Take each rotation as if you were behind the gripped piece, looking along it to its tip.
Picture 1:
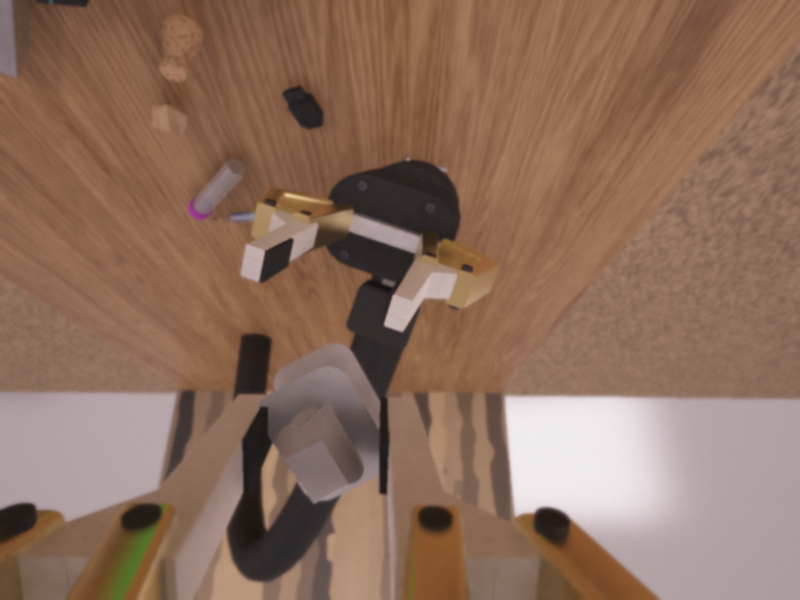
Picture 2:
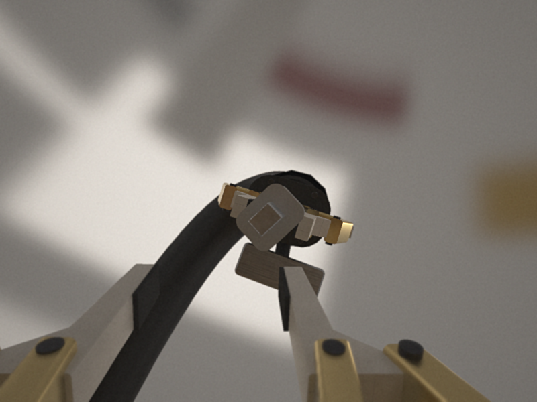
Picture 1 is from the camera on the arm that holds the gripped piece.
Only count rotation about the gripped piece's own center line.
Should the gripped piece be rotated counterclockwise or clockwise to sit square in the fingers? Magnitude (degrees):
Clockwise, 30°
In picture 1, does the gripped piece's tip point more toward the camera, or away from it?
Away
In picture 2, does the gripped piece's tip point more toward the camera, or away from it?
Toward
